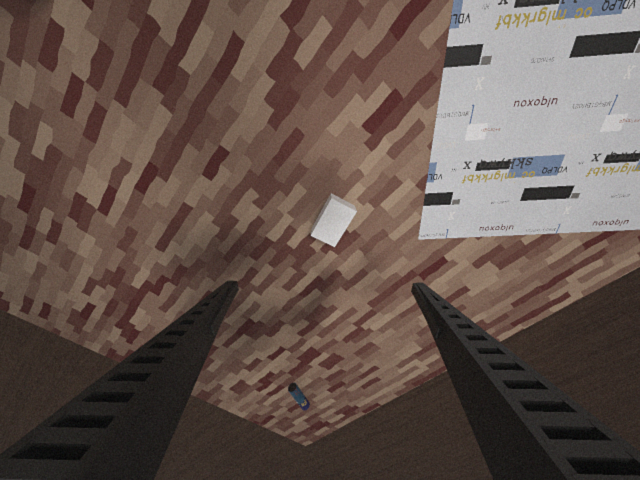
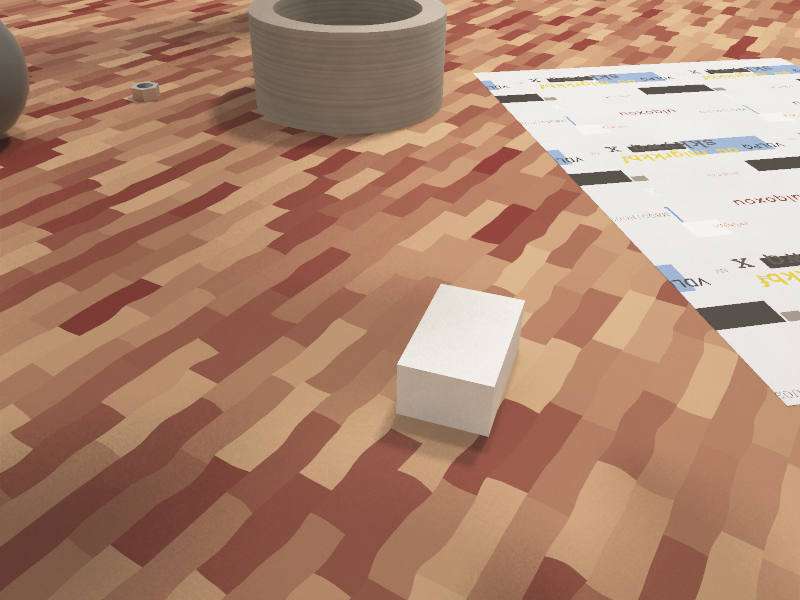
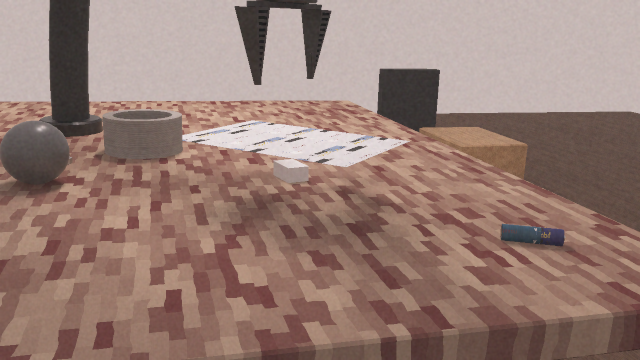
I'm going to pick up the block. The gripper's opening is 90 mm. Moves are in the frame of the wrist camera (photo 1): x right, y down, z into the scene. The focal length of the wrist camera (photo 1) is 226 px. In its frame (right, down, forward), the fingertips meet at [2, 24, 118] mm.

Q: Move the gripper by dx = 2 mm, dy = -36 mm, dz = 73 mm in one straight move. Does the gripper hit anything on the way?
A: No

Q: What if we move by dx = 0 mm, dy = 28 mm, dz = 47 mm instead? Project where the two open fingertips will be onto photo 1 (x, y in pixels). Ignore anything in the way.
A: [261, 310] and [385, 312]

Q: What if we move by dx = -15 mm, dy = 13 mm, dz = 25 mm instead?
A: [228, 297] and [370, 299]

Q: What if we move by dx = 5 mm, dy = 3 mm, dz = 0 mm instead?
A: [247, 290] and [420, 292]

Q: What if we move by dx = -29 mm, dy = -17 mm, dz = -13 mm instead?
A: [165, 254] and [359, 256]

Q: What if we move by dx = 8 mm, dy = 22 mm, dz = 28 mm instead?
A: [266, 310] and [407, 312]

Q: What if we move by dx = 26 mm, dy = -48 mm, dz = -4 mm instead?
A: [286, 192] and [467, 192]

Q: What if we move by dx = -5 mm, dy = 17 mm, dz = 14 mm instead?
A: [238, 309] and [393, 311]

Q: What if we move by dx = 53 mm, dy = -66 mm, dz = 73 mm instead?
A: [332, 189] and [439, 190]
